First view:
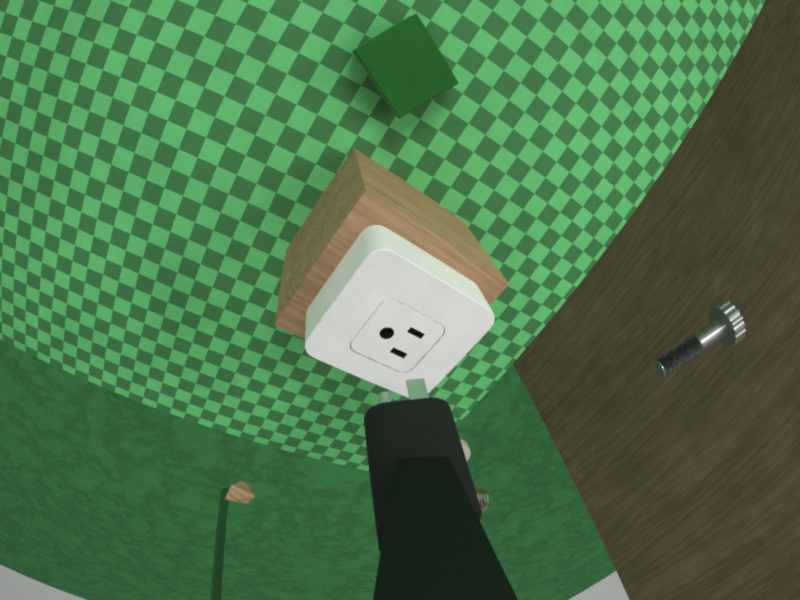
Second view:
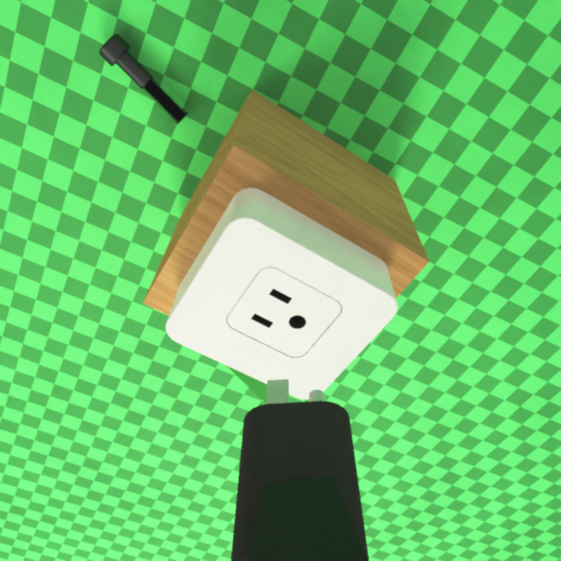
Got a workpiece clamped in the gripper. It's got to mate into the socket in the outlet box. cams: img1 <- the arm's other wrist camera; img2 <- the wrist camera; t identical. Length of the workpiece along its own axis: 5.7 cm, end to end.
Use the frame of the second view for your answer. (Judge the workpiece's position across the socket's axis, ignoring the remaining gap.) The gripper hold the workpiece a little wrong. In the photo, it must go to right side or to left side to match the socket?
Left side
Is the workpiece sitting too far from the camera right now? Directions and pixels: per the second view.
Yes
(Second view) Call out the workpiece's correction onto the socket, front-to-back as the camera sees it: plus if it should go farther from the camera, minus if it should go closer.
-2.7 mm
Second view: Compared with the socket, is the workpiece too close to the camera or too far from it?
Too far
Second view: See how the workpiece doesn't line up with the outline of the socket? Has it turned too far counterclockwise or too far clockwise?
counterclockwise
